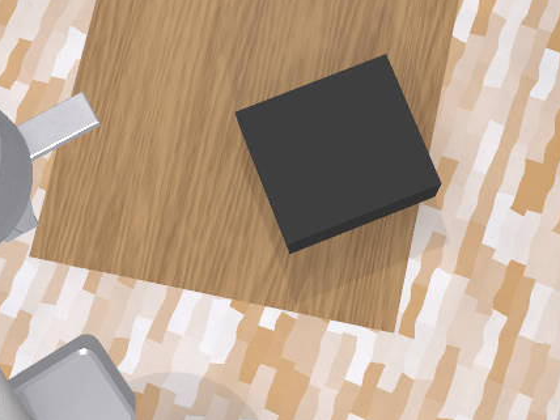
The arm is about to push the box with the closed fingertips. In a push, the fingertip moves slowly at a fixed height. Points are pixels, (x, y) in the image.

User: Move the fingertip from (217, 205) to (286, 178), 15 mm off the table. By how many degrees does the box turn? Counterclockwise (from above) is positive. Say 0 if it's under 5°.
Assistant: 0
